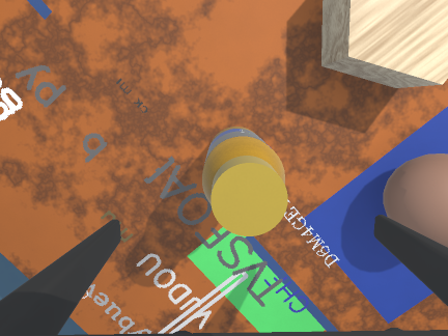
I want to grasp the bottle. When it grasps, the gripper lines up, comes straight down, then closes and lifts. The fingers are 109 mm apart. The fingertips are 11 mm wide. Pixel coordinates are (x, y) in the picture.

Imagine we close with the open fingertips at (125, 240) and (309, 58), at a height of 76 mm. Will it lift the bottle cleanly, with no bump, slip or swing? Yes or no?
No
